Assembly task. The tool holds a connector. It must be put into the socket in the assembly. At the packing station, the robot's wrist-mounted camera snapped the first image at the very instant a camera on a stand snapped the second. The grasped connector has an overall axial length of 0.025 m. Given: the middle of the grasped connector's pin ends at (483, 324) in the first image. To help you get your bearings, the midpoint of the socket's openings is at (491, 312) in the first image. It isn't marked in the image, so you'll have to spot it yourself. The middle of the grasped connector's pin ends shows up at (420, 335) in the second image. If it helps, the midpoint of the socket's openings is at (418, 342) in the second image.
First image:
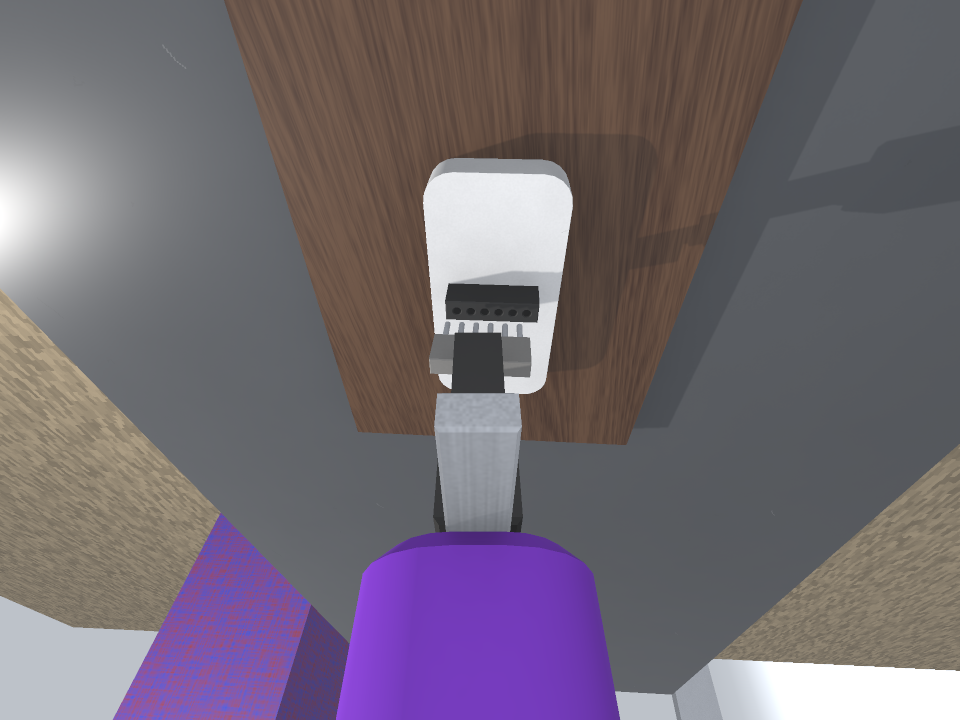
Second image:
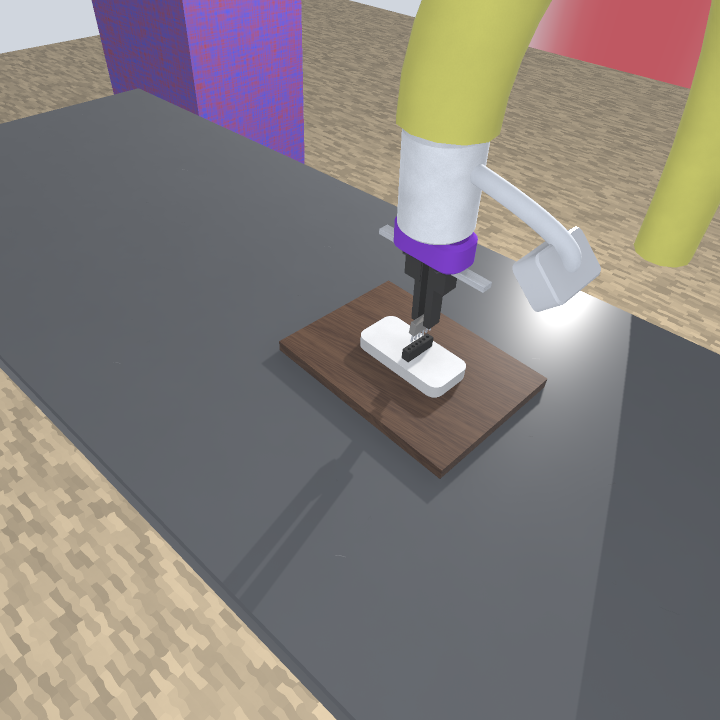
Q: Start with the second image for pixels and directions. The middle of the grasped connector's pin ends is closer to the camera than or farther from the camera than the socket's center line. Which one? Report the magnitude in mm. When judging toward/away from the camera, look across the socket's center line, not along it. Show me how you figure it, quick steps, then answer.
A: The second image: leading end at (420, 335), socket at (418, 342)
The first image: leading end at (483, 324), socket at (491, 312)
Let g be the gap along the axis, d the offset away from the second image's camera, and s the offset to the right in the second image
s ≈ 1.0 mm
In the second image it looks 6.6 mm out along the axis: 0.76 g + 0.66 d = 6.6
In the first image it looks -2.7 mm across the axis (right is positive): -0.8 d - 0.61 s = -2.7
Solving: g = 6.4 mm, d = 2.6 mm
Answer: farther, 2.6 mm
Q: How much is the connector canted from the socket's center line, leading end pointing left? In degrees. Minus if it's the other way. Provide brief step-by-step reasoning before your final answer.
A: Leading end at (420, 335)
10 mm back along its center line: (422, 327)
If it were straight, that would be at (421, 327)
The difference has a component of 0.7 px right
At about 1.11 px/mm, that's 0.7 / 1.11 = 0.6 mm
Its tail end leans asin(0.6 / 10) = 3° that way, so its leading end points left
Answer: 3
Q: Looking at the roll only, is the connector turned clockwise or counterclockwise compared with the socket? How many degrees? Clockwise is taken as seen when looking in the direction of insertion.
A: 0°
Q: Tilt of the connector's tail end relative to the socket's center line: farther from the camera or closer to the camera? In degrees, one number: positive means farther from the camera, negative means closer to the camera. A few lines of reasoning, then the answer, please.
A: Leading end at (420, 335)
10 mm back along its center line: (422, 327)
If it were straight, that would be at (421, 327)
The difference has a component of 0.4 px closer to the camera
At about 0.7 px/mm, that's 0.4 / 0.7 = 0.6 mm
Its tail end leans asin(0.6 / 10) = 3° that way, so its leading end points farther from the camera
Answer: -3
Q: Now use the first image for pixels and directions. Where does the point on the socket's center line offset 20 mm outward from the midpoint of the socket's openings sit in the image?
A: (489, 349)
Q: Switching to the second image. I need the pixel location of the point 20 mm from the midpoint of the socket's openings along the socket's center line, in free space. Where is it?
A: (420, 326)
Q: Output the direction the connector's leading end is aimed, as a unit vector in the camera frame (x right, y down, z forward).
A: [-0.10, 0.68, 0.73]
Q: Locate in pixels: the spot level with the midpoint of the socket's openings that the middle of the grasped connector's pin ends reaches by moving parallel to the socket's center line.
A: (419, 341)
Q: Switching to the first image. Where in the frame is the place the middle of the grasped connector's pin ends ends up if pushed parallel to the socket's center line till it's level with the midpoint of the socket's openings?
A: (484, 313)
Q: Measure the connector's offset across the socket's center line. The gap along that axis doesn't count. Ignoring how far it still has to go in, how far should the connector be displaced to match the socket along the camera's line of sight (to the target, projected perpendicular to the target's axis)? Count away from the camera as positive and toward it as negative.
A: -0.8 mm
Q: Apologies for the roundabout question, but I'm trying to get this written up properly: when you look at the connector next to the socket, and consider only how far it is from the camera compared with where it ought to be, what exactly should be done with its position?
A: Move it closer to the camera
